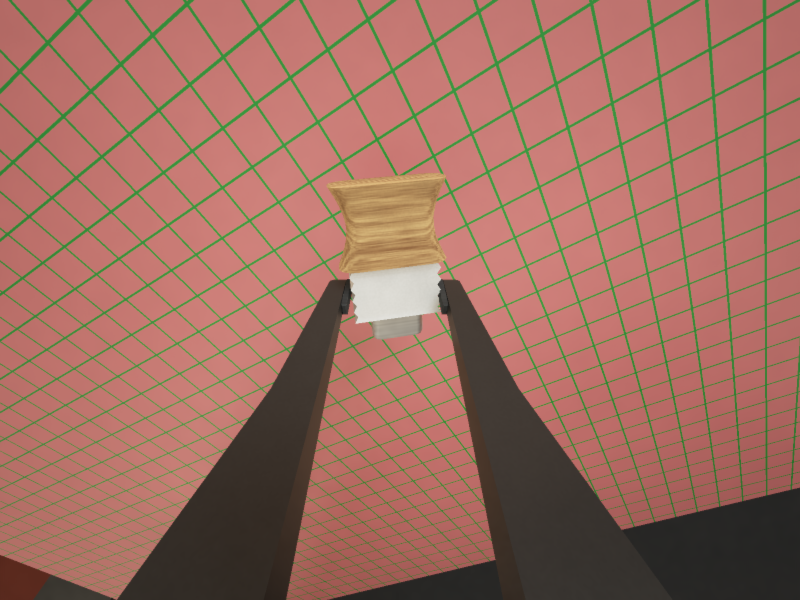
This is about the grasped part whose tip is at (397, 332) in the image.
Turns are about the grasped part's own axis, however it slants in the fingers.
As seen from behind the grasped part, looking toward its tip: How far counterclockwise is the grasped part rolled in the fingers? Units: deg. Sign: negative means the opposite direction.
9
